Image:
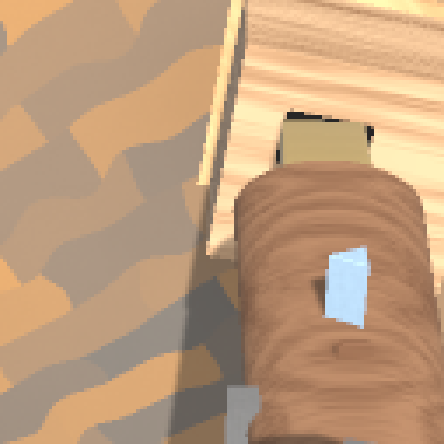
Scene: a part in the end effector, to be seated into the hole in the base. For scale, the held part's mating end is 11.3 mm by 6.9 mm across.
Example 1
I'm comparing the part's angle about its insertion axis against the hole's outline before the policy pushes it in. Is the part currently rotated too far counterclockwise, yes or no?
Yes.

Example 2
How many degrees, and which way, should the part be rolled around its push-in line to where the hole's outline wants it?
9° clockwise.

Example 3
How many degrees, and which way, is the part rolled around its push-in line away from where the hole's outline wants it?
9° counterclockwise.
